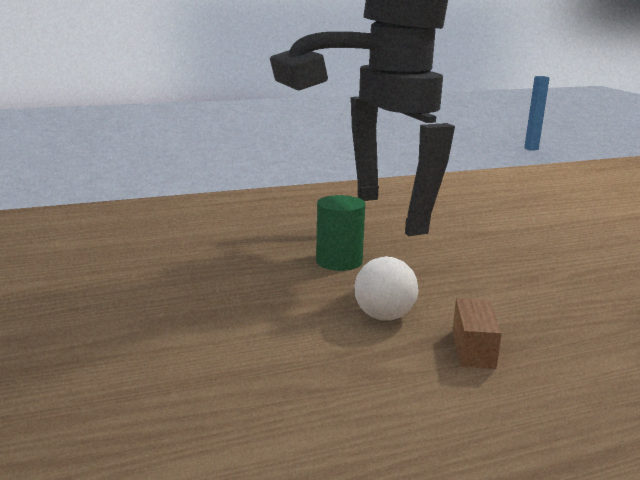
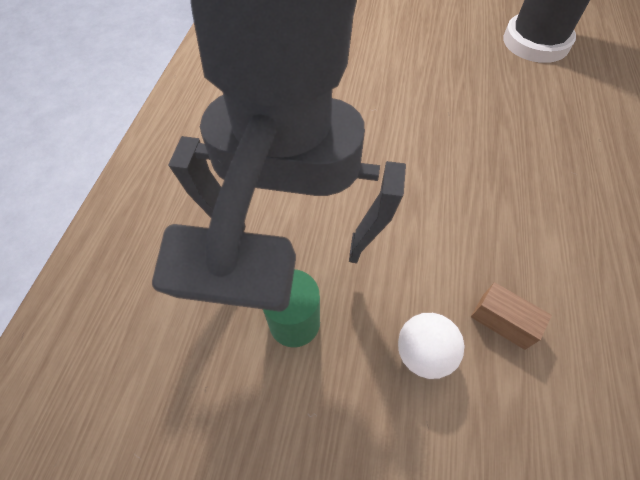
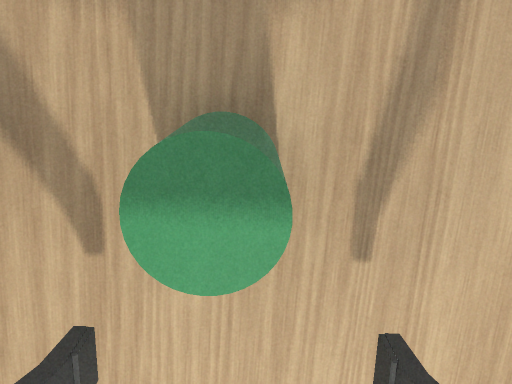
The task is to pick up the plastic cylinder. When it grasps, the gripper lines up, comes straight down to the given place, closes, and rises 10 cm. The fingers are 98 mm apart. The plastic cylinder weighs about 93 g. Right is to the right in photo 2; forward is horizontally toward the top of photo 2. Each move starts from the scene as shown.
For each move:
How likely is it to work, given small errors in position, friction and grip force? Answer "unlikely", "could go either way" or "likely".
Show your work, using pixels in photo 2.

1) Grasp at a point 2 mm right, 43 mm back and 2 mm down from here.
Open fingertips: [240, 281] and [354, 298]
Their height above the table: 36 mm
Way in: clear.
The fingers overlap it by 25 mm from their tips.
Width at the pads: 44 mm
Once gripped, the pads press on it about 15° from head-on.
Weight: about 93 g
Center of mass: [292, 309], 16 mm horizontally from the middle of where it's gripped
The pads can hold that.
Answer: likely

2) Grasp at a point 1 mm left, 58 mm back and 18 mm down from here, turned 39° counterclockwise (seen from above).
Open fingertips: [241, 340] and [342, 286]
Their height above the table: 21 mm
Way in: clear.
The fingers overlap it by 40 mm from their tips.
Width at the pads: 45 mm
Once gripped, the pads press on it head-on.
Weight: about 93 g
Center of mass: [292, 309], 1 mm horizontally from the middle of where it's gripped
The pads can hold that.
Answer: likely
